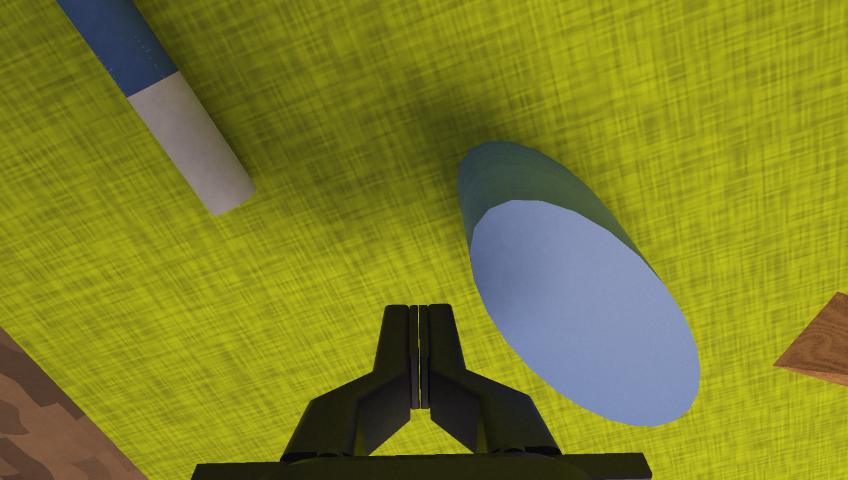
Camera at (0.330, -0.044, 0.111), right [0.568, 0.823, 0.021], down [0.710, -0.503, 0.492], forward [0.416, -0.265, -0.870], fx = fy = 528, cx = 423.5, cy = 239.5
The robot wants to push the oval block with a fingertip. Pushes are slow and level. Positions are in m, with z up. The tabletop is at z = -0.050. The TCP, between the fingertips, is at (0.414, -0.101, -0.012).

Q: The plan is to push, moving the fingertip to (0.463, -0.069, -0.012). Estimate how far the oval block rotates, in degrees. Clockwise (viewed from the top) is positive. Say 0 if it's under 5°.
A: -16
